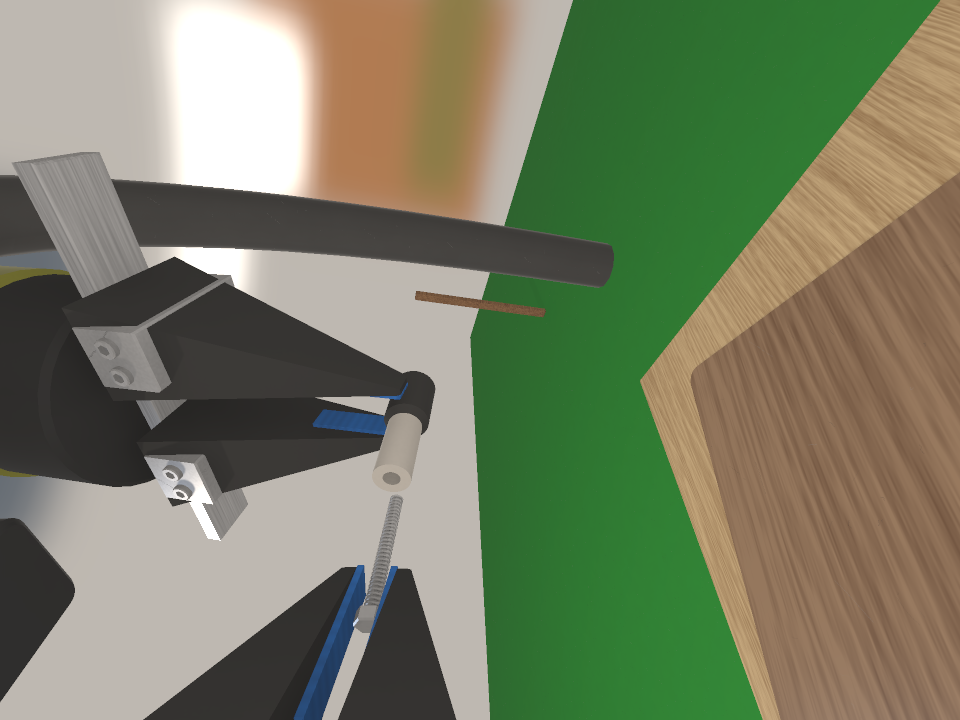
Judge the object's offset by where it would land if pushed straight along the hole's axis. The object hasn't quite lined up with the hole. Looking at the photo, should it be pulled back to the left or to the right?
It should be pulled back to the left.
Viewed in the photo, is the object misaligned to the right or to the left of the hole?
Right
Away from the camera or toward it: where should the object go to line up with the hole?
Away from it
